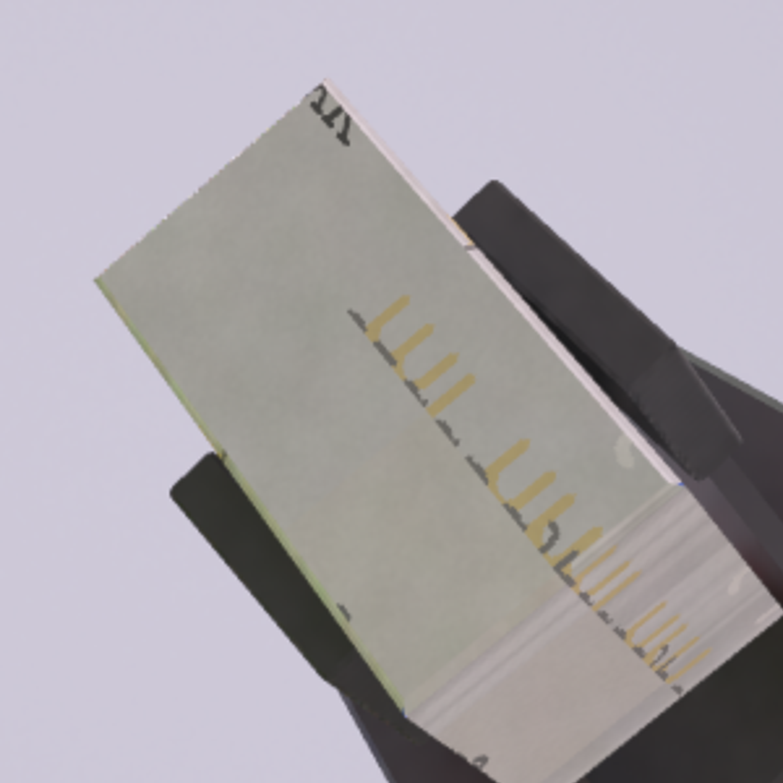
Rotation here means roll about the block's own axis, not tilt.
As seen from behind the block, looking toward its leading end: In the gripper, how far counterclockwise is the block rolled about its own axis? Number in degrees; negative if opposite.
+4

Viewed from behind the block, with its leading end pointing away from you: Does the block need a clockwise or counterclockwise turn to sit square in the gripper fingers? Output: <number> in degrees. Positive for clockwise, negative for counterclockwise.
+4

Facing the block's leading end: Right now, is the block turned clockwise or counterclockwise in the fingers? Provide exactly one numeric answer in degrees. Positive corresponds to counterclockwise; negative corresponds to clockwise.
-4

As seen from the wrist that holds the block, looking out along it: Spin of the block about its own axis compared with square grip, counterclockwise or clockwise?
Counterclockwise
